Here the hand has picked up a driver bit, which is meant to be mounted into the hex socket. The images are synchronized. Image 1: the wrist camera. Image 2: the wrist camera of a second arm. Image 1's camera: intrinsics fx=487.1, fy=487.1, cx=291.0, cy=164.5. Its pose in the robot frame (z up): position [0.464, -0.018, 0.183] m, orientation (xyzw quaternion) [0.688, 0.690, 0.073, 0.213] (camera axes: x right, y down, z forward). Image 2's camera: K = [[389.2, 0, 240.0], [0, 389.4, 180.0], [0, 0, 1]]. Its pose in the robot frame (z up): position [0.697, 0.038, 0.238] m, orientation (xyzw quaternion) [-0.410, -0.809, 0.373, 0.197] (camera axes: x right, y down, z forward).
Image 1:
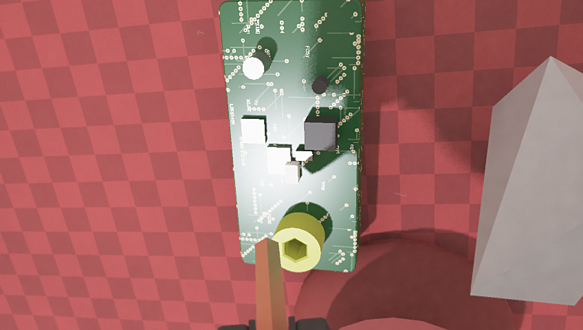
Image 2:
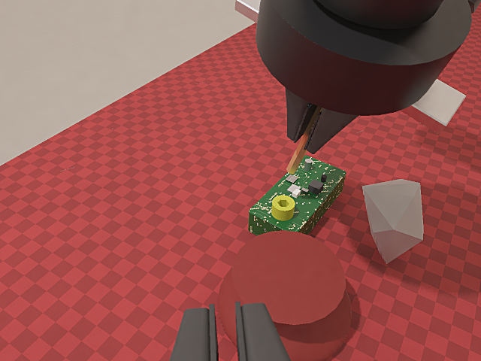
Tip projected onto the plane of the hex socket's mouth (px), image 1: (282, 213)
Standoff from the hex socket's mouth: 16.6 mm

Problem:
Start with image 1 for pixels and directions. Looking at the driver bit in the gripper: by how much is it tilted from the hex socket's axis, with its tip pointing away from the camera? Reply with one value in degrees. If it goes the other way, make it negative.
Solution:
6

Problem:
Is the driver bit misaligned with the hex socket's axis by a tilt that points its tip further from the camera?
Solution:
Yes

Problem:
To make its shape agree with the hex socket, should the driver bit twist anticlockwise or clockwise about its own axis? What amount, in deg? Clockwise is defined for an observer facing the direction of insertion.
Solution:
0 degrees
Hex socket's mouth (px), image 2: (283, 202)
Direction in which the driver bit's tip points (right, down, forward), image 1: [-0.08, -0.39, 0.92]
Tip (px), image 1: (267, 248)
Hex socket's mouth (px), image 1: (295, 250)

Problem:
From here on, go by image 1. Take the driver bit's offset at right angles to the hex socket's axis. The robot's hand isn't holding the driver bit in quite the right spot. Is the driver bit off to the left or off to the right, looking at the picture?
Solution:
It's off to the left.

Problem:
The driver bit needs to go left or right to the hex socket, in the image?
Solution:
Right
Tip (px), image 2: (290, 171)
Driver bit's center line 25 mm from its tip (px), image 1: (271, 321)
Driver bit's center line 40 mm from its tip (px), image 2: (315, 122)
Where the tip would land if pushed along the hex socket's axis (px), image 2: (288, 191)
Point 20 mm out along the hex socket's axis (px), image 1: (279, 297)

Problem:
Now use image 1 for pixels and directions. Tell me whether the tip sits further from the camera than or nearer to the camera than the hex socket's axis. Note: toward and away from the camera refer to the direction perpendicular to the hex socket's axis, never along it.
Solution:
Nearer

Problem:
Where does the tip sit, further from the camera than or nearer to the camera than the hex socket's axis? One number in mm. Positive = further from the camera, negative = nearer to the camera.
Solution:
-9.4

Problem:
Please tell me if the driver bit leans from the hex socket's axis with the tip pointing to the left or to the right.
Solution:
Left

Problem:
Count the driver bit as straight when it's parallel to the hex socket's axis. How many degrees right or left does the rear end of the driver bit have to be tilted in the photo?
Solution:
15° left.
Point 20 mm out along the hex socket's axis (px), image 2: (286, 178)
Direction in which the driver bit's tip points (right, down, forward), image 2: [-0.24, 0.63, 0.74]

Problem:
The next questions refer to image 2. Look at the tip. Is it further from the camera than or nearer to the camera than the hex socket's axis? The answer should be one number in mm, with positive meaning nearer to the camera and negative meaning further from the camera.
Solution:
-11.4
